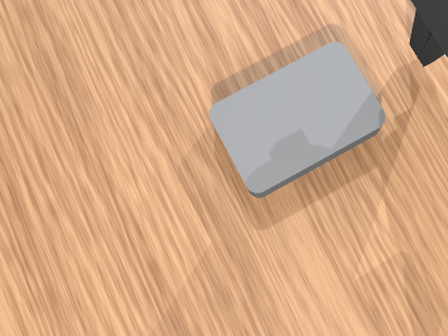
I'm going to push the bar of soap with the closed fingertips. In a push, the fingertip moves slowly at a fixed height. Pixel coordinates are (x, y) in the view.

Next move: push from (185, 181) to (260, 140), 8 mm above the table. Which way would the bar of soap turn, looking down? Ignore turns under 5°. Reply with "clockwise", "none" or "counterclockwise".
none
